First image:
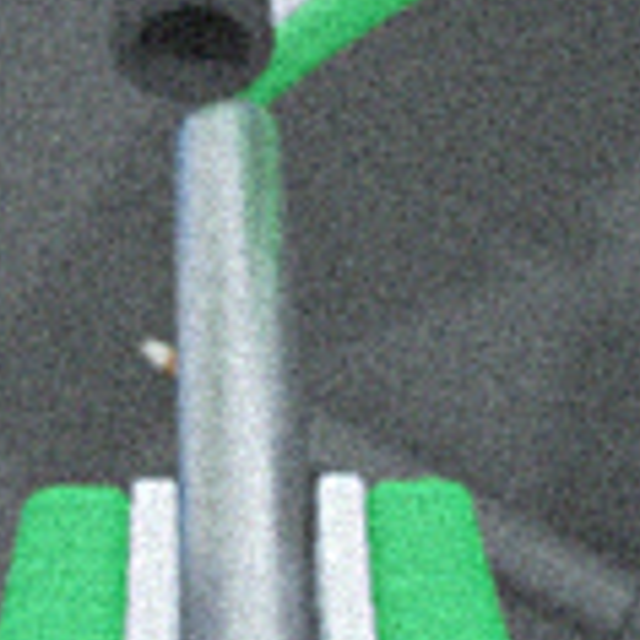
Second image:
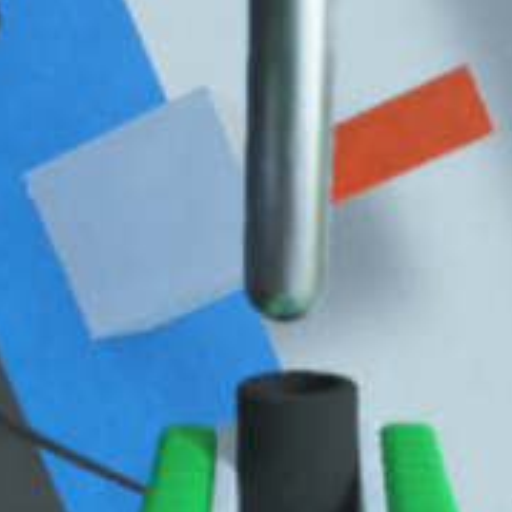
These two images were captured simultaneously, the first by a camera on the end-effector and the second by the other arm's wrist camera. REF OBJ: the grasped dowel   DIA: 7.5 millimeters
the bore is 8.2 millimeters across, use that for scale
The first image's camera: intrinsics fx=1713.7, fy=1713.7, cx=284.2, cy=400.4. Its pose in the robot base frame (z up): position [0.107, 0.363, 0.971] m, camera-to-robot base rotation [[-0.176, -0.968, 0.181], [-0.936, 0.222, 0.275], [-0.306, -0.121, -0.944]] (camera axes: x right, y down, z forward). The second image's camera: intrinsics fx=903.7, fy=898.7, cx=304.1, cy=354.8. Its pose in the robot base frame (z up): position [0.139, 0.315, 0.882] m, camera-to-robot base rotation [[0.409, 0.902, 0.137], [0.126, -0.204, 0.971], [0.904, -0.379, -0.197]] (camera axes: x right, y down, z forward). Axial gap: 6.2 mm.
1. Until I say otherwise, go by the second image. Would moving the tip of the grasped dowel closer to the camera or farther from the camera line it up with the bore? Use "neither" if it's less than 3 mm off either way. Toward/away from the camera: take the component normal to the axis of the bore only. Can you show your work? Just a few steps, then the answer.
The second image: tip at [283, 321], bore at [297, 382]
The first image: tip at [228, 116], bore at [192, 49]
Let g be the gap along the axis, d the offset away from the second image's camera, and s the offset to the right in the second image
s ≈ -1.2 mm
In the second image it looks 5.6 mm out along the axis: 0.97 g + 0.23 d = 5.6
In the first image it looks 2.3 mm across the axis (right is positive): -0.86 d - 0.51 s = 2.3
Solving: g = 6.2 mm, d = -2.0 mm
Final answer: neither
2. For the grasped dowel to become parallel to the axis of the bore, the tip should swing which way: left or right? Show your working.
Tip at [283, 321]
20 mm back along its center line: [290, 92]
If it were straight, that would be at [281, 92]
The difference has a component of 9.0 px right
At about 11.71 px/mm, that's 9.0 / 11.71 = 0.8 mm
Its rear end leans asin(0.8 / 20) = 2° that way, so its tip points left
Final answer: Right
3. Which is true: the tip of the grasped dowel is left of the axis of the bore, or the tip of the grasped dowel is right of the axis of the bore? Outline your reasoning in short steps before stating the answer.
Tip at [283, 321], bore at [297, 382]
Gap along the axis ≈ 6.2 mm
Pushed straight in, it lands at [284, 387]
Its miss has a component of 12.9 px left
Scale that way ≈ 10.77 px/mm
Offset = 12.9 / 10.77 = 1.2 mm
Final answer: Left
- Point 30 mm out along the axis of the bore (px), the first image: [196, 412]
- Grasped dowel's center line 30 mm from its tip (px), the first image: [243, 488]
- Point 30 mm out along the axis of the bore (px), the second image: [294, 49]
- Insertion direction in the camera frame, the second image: [0.01, 0.98, 0.20]
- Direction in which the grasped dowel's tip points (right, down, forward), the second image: [-0.03, 0.97, 0.24]
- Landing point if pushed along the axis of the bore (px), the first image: [226, 49]
